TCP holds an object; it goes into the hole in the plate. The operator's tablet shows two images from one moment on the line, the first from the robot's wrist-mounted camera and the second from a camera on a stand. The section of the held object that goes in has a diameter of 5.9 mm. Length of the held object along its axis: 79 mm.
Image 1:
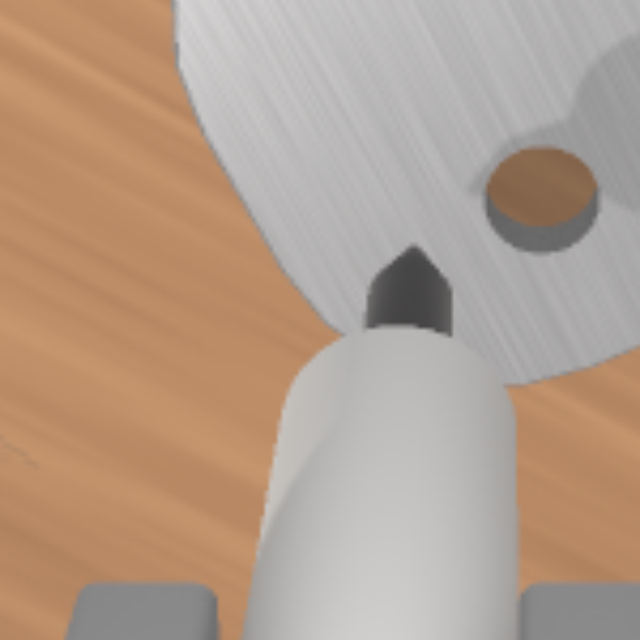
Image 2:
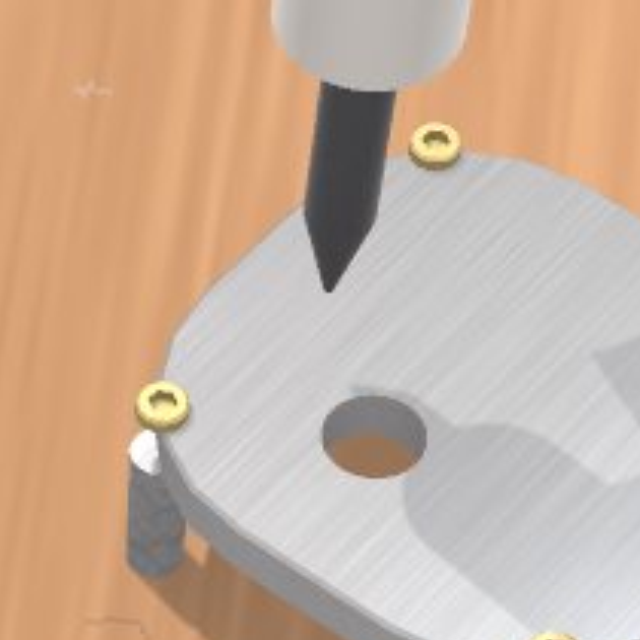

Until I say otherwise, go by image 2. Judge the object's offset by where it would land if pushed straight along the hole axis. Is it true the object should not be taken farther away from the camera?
Yes
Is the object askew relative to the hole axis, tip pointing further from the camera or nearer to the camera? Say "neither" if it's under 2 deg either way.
neither
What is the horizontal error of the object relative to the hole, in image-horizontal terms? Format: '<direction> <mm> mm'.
left 5.0 mm
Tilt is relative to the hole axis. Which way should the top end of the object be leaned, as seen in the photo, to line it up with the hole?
Left
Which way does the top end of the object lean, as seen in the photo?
Right
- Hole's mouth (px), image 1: (542, 200)
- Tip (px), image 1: (414, 250)
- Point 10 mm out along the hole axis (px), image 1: (543, 257)
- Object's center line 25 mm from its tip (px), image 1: (401, 405)
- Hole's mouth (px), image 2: (374, 436)
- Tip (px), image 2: (328, 288)
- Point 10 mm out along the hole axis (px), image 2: (384, 355)
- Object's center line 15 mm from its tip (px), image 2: (348, 154)
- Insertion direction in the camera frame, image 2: [0.01, 0.49, 0.87]
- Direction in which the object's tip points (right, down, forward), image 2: [-0.02, 0.50, 0.87]
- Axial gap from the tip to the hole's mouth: 0.0084 m
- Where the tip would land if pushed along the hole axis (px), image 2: (321, 357)
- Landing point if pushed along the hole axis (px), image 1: (418, 203)
